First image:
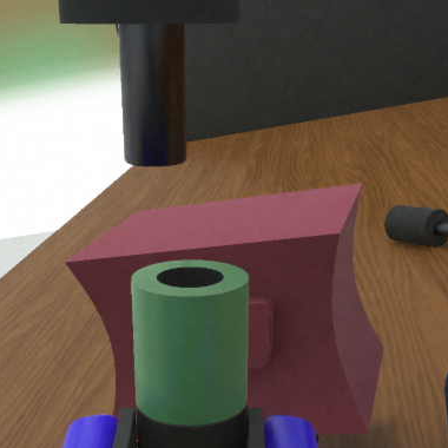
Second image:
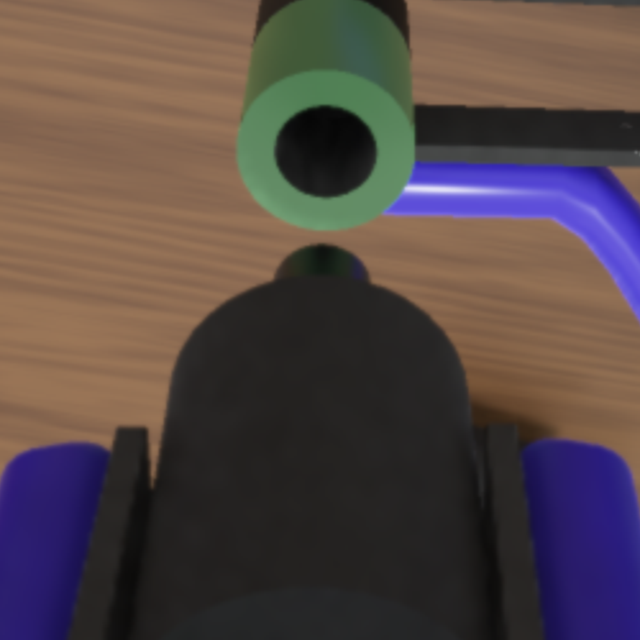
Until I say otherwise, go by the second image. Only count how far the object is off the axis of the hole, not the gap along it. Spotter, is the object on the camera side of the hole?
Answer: No

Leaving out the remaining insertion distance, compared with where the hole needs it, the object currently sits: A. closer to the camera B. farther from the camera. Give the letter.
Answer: B

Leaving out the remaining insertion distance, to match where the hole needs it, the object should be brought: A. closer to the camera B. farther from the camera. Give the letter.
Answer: A
